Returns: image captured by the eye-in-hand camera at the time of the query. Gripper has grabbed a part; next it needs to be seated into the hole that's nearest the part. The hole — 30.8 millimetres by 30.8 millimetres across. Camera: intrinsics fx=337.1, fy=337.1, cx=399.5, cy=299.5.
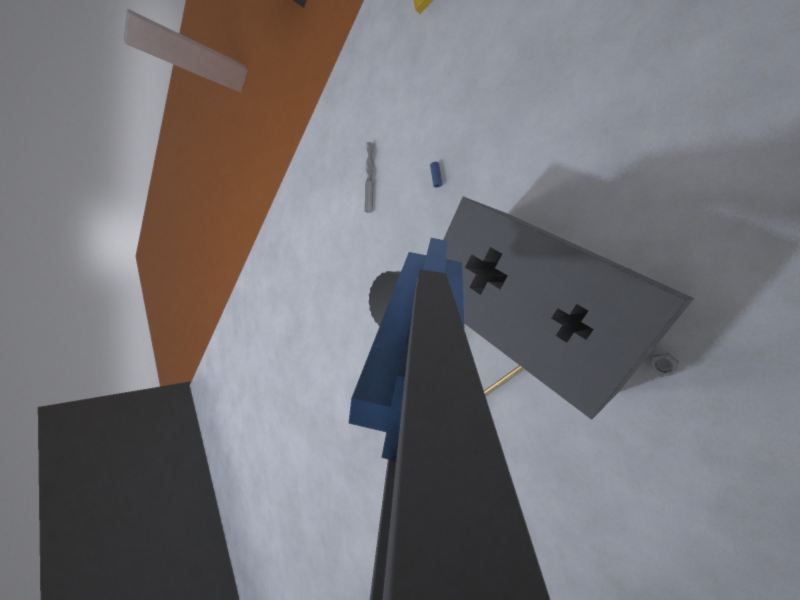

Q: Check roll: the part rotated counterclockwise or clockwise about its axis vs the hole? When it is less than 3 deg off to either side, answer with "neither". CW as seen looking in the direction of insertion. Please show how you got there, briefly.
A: Across its tip, its midline runs from (407, 259) to (460, 269)
Matched to the hole, that would run from (408, 255) to (458, 274)
So it's rolled about 10° counterclockwise
Answer: counterclockwise
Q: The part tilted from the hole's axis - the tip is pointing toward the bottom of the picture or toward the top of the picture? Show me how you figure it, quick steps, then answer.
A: Tip at (433, 264)
10 mm back along its center line: (432, 271)
If it were straight, that would be at (422, 263)
The difference has a component of 6.8 px toward the bottom of the picture
At about 1.9 px/mm, that's 6.8 / 1.9 = 3.6 mm
Its rear end leans asin(3.6 / 10) = 21° that way, so its tip points toward the top of the picture
Answer: up
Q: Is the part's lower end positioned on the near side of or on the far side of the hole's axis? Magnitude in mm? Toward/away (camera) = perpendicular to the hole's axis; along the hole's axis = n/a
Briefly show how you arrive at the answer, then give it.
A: Tip at (433, 264), hole at (485, 271)
Gap along the axis ≈ 52.7 mm
Pushed straight in, it lands at (481, 269)
Its miss has a component of 3.7 px to the far side
Scale that way ≈ 1.35 px/mm
Offset = 3.7 / 1.35 = 2.7 mm
Answer: 2.7 mm to the far side
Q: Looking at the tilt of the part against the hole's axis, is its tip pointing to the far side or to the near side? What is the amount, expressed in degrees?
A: 36 deg to the far side
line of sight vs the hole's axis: 29 deg
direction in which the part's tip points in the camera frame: [0.15, -0.45, 0.88]
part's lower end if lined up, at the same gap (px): (437, 266)
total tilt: 41 deg
